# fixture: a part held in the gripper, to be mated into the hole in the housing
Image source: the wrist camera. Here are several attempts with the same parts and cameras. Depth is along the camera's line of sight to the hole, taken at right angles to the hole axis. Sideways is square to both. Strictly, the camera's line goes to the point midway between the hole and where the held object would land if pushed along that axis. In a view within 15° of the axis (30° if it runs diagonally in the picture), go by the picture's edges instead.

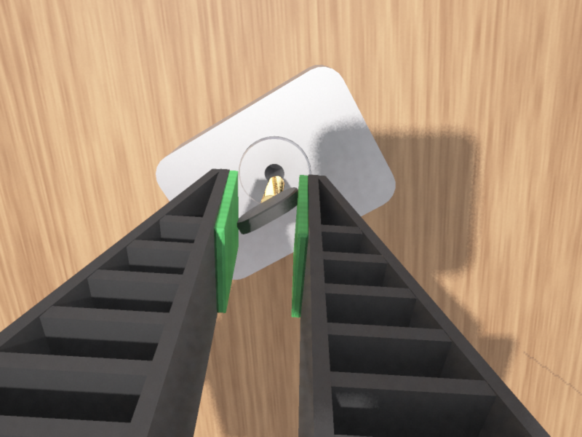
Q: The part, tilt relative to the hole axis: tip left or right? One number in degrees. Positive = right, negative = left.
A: 1
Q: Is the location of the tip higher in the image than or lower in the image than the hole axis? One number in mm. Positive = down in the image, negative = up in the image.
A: 1
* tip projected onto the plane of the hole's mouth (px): (277, 179)
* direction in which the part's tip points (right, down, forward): [0.03, -0.26, 0.97]

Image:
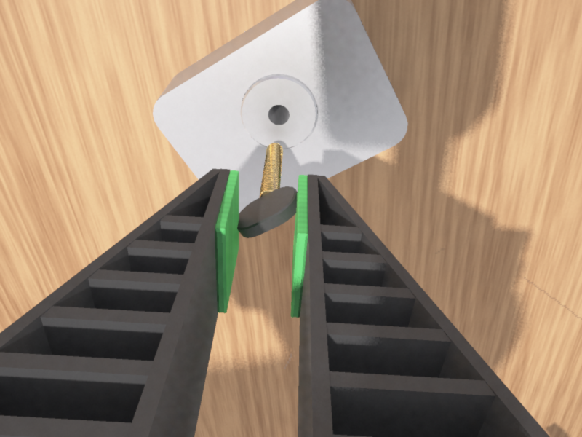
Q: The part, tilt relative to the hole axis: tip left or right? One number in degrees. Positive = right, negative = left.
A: 0
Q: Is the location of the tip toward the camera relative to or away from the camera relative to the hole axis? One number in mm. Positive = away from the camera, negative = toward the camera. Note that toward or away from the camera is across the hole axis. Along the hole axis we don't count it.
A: 7
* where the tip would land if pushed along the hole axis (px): (275, 142)
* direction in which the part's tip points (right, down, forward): [0.02, -0.55, 0.83]

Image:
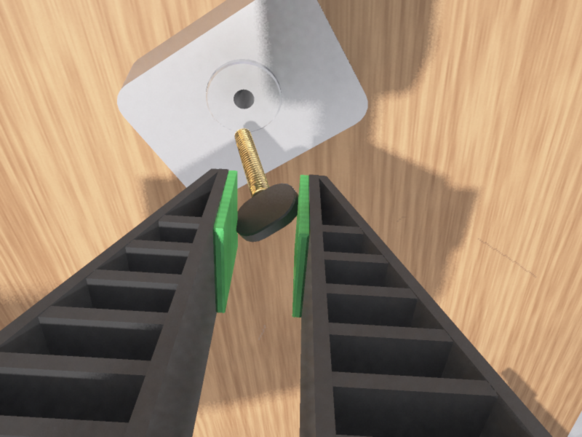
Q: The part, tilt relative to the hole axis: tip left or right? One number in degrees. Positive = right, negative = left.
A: -10
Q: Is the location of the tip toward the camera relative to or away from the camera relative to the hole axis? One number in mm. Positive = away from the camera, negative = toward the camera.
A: 4
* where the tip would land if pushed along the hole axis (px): (242, 115)
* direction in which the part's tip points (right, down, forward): [-0.24, -0.67, 0.71]

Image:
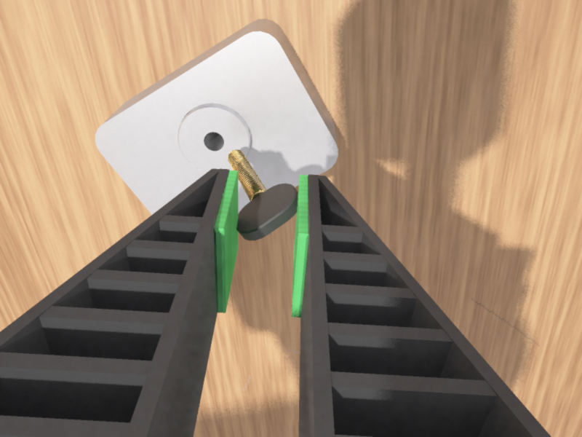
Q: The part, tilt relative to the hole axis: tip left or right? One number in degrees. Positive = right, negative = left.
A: -19
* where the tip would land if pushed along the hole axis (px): (239, 144)
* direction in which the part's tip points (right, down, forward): [-0.32, -0.49, 0.81]

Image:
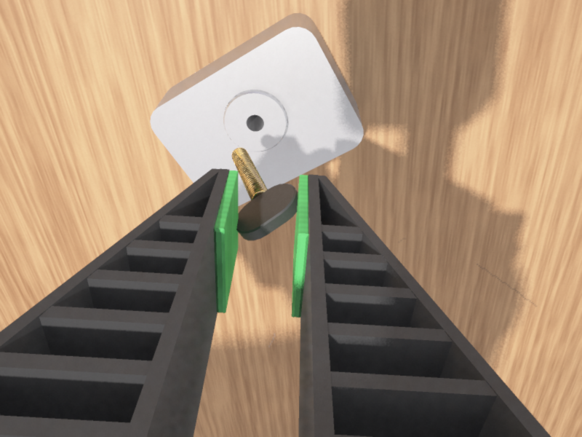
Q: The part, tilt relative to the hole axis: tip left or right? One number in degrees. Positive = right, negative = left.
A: -17
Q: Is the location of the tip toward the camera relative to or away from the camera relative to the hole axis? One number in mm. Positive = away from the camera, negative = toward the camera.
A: -2
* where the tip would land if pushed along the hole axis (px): (250, 113)
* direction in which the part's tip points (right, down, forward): [-0.28, -0.51, 0.81]

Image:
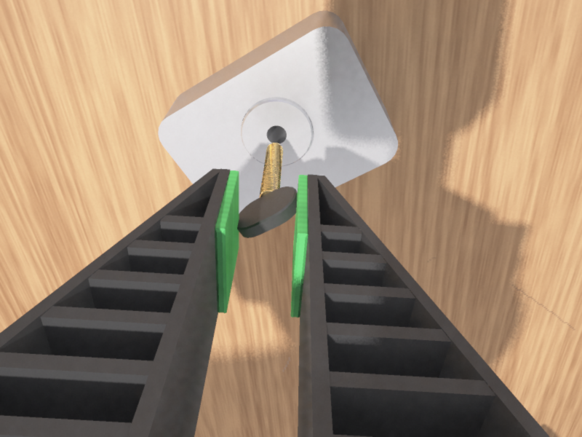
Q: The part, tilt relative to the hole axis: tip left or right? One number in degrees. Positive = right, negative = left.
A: 0
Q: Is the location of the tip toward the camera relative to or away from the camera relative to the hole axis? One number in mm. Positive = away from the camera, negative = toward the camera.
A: 0
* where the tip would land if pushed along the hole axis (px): (276, 135)
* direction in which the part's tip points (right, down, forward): [0.02, -0.55, 0.83]
